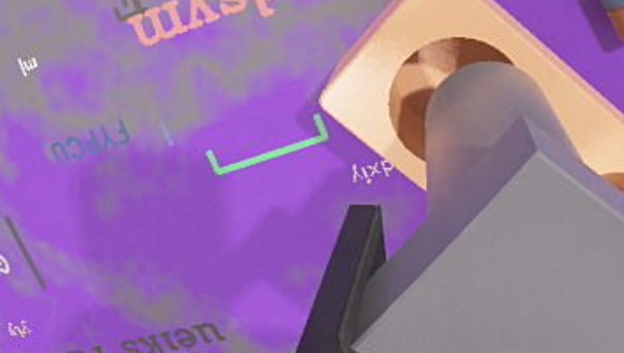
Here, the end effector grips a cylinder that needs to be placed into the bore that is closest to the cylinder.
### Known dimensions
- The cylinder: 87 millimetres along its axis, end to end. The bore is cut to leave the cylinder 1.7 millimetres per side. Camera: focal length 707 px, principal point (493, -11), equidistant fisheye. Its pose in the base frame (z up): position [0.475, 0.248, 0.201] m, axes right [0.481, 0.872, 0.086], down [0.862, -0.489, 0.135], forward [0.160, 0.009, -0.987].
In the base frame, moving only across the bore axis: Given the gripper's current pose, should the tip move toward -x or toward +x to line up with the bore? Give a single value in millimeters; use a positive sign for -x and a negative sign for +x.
7.0
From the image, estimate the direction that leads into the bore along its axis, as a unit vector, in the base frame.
[0.00, 0.00, -1.00]
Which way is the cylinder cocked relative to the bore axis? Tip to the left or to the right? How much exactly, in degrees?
left, 1°
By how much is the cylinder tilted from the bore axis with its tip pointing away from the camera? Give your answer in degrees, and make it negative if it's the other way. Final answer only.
-1
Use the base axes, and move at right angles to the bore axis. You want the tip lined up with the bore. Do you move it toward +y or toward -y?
-y
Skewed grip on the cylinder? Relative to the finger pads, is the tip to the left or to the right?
left
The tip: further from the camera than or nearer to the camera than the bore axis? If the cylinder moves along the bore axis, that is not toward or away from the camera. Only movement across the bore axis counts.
further
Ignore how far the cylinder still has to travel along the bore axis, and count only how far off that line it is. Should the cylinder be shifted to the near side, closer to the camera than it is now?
Yes
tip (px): (488, 121)
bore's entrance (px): (457, 105)
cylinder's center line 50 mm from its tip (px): (513, 212)
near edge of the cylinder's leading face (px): (476, 62)
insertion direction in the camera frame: [-0.09, -0.14, 0.99]
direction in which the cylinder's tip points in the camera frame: [-0.10, -0.14, 0.98]
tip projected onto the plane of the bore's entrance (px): (487, 120)
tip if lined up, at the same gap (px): (458, 106)
